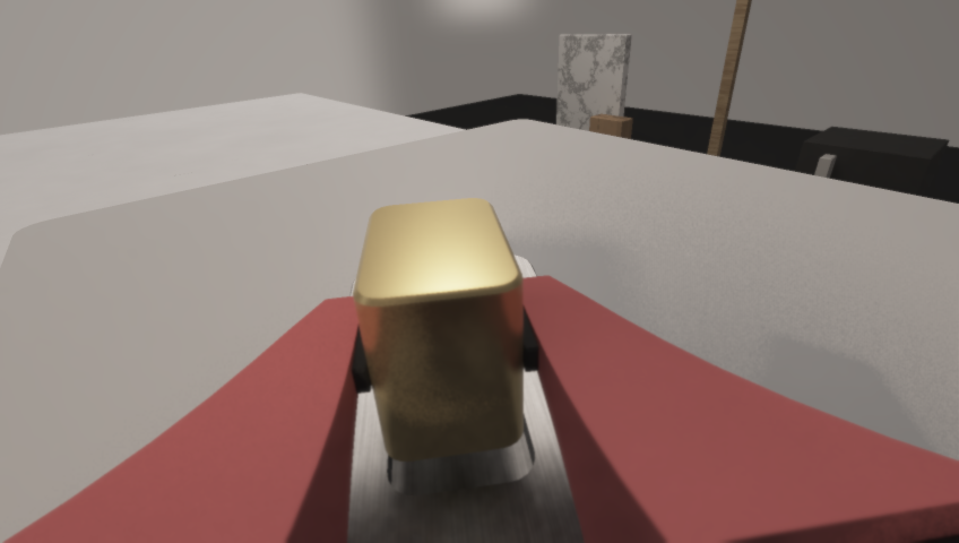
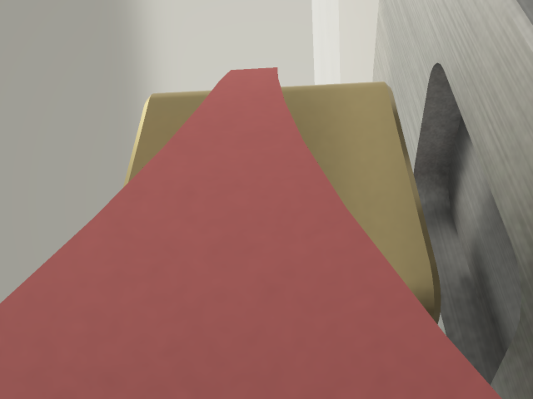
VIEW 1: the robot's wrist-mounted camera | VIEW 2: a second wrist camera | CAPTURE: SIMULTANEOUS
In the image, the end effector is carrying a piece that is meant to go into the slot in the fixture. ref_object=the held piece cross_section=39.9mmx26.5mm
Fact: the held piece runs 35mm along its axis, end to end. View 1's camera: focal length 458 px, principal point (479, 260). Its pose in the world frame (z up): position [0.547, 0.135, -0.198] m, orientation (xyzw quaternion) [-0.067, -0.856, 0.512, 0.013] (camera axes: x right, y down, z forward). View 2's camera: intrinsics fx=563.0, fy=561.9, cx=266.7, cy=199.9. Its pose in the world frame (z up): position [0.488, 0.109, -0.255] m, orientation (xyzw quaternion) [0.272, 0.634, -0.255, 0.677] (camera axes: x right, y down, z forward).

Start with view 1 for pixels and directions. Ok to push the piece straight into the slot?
Yes. It's lined up and straight, so push it straight in.
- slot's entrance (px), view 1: (455, 403)
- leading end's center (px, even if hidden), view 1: (449, 382)
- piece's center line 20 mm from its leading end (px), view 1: (441, 306)
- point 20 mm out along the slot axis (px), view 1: (448, 332)
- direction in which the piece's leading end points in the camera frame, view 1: [0.05, 0.88, 0.47]
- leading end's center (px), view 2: (400, 232)
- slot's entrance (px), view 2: (450, 226)
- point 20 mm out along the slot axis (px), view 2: (302, 232)
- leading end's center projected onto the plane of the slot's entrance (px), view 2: (449, 230)
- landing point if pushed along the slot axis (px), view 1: (451, 404)
